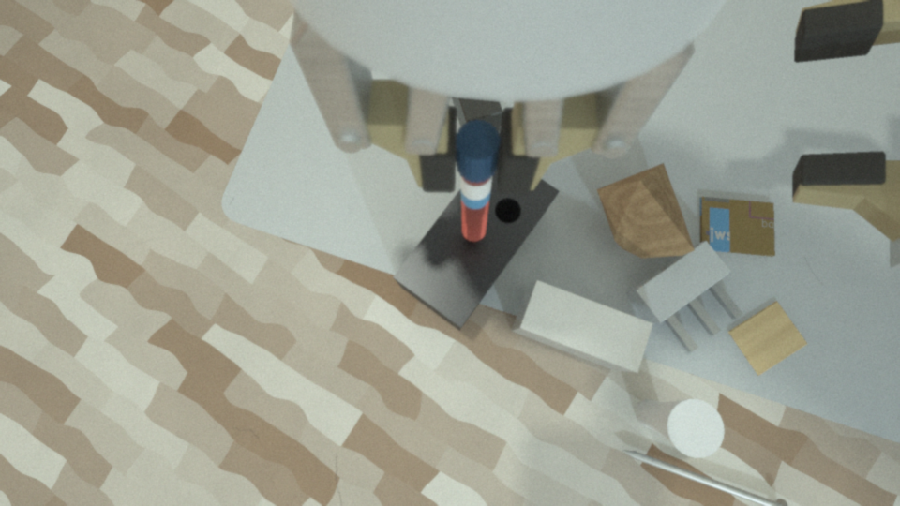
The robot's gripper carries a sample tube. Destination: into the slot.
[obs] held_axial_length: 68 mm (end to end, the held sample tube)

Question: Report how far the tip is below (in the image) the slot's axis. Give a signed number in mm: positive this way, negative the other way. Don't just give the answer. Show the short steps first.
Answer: Tip at (473, 230), slot at (508, 210)
Gap along the axis ≈ 8.4 mm
Pushed straight in, it lands at (473, 236)
Its miss has a component of 25.3 px toward the bottom of the picture
Scale that way ≈ 2.53 px/mm
Offset = 25.3 / 2.53 = 10.0 mm
=> 10.0

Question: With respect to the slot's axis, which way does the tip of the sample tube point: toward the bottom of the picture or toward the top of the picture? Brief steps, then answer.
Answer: Tip at (473, 230)
50 mm back along its center line: (476, 172)
If it were straight, that would be at (482, 187)
The difference has a component of 15.7 px toward the top of the picture
At about 3.54 px/mm, that's 15.7 / 3.54 = 4.4 mm
Its rear end leans asin(4.4 / 50) = 5° that way, so its tip points toward the bottom of the picture
=> down

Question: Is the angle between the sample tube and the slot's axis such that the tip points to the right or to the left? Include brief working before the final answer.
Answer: Tip at (473, 230)
50 mm back along its center line: (476, 172)
If it were straight, that would be at (482, 187)
The difference has a component of 5.4 px to the left
At about 3.71 px/mm, that's 5.4 / 3.71 = 1.5 mm
Its rear end leans asin(1.5 / 50) = 2° that way, so its tip points to the right
=> right

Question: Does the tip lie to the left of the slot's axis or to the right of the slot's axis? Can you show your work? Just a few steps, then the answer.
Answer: Tip at (473, 230), slot at (508, 210)
Gap along the axis ≈ 8.4 mm
Pushed straight in, it lands at (473, 236)
Its miss has a component of 35.4 px to the left
Scale that way ≈ 2.61 px/mm
Offset = 35.4 / 2.61 = 13.6 mm
=> left

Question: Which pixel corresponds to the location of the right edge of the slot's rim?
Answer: (521, 210)

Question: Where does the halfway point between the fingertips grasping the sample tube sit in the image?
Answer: (476, 169)

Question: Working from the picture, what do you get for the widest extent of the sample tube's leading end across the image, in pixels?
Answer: 21 px

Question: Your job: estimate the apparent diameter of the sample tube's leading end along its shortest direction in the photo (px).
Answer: 20 px

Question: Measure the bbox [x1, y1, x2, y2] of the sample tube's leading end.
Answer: [463, 220, 484, 240]

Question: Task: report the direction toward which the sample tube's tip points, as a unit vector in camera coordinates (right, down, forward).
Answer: [0.03, 0.28, 0.96]

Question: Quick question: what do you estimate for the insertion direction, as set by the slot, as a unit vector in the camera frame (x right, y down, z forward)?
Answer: [0.00, 0.19, 0.98]

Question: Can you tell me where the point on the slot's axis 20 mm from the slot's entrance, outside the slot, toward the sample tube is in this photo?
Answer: (514, 194)

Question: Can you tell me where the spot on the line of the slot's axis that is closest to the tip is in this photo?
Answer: (510, 204)
